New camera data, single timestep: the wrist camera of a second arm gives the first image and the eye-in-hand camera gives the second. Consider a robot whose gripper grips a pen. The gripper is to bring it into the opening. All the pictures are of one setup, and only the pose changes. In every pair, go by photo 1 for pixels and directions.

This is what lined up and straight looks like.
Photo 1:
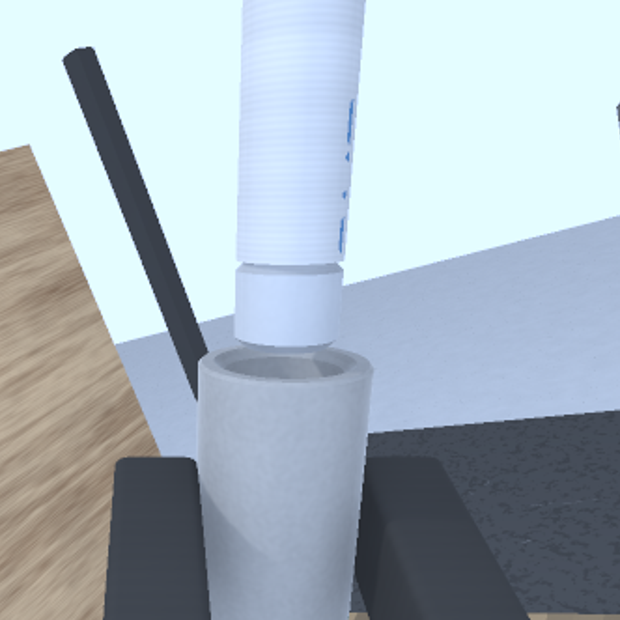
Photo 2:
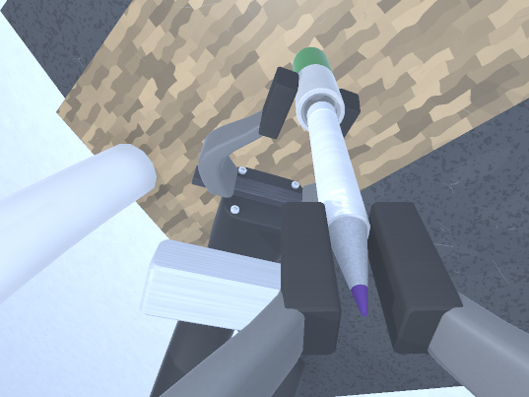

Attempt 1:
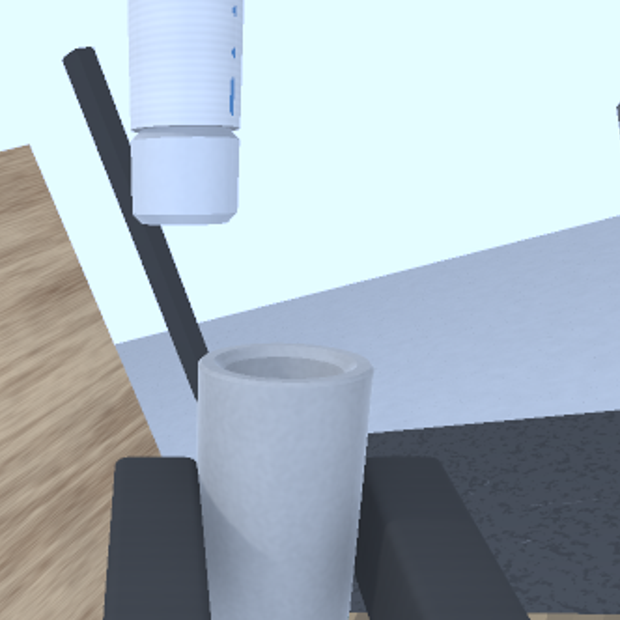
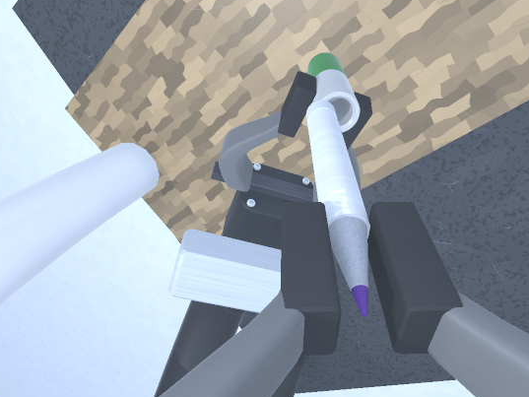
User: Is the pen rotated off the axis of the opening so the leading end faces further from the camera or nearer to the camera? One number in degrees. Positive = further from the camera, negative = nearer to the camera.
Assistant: 0
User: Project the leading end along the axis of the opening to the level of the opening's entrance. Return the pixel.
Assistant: (184, 356)

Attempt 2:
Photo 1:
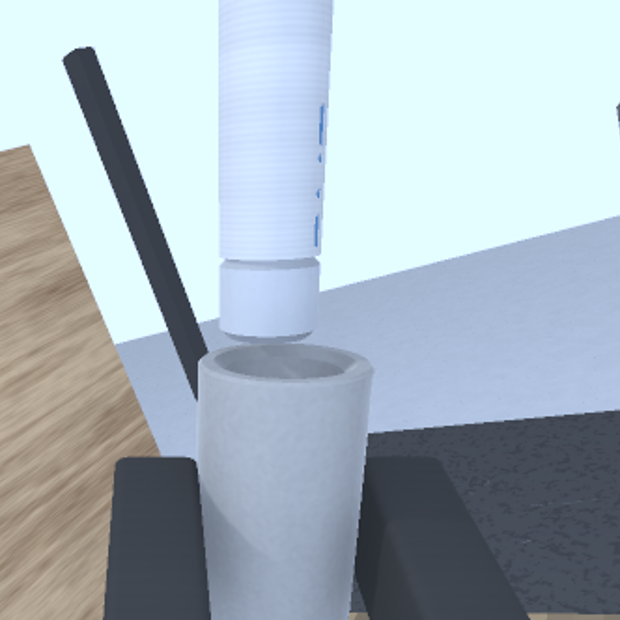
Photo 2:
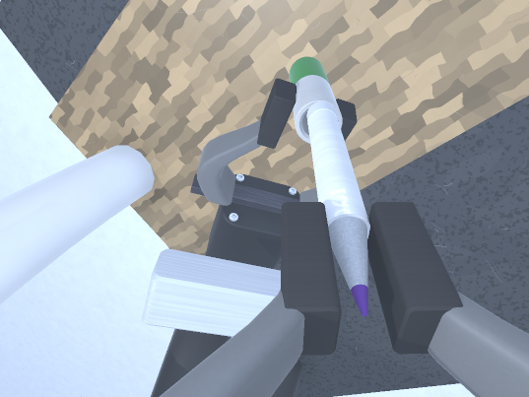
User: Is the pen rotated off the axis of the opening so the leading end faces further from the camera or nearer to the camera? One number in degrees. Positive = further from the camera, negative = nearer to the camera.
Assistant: 1
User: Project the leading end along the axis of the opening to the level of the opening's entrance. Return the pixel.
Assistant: (266, 351)

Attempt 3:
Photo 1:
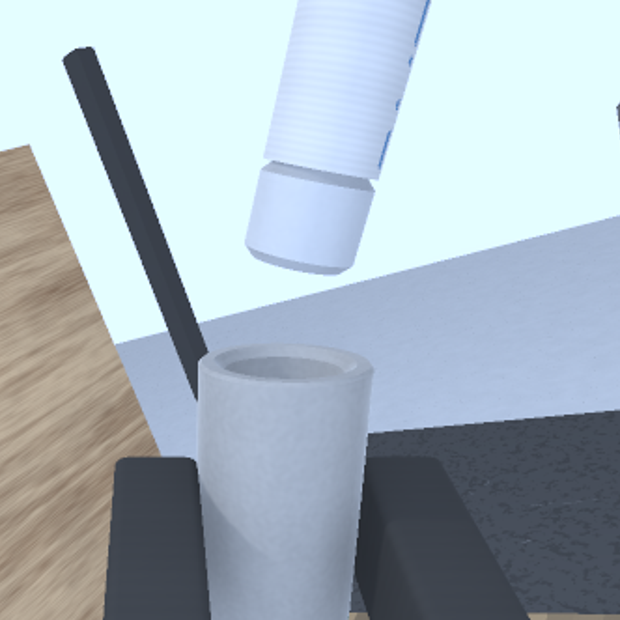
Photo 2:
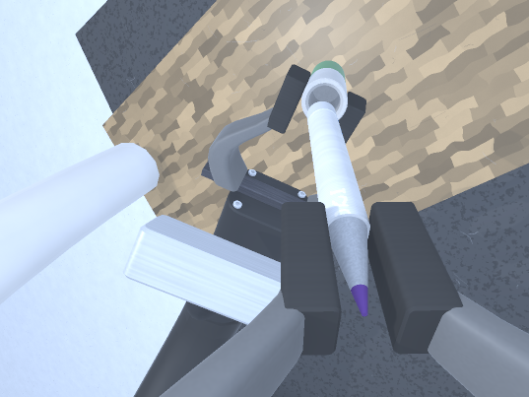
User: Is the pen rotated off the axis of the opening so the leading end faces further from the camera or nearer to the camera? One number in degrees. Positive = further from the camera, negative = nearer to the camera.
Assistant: 3
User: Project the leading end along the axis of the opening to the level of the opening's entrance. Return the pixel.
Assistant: (290, 365)
